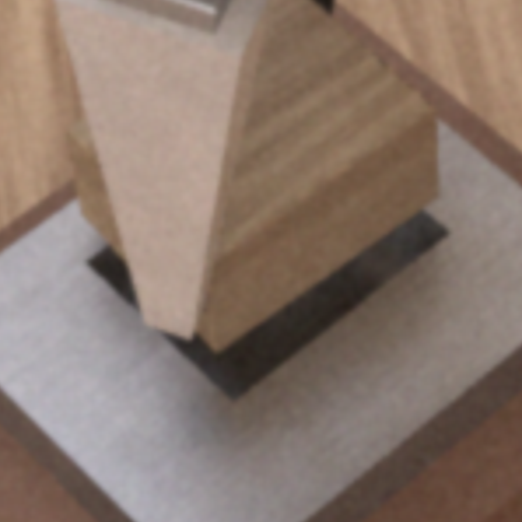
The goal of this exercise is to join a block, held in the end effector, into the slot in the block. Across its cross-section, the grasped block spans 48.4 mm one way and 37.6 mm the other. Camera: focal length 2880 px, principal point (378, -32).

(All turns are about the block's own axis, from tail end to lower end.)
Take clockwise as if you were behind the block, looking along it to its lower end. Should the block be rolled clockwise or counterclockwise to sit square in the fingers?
counterclockwise
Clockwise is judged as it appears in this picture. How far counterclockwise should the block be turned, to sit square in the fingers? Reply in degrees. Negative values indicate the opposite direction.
31
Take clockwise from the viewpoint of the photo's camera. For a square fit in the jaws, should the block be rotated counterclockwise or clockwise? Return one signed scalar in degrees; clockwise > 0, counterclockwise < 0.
-31
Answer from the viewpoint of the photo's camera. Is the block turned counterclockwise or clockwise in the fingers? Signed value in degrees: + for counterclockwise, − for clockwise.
-31
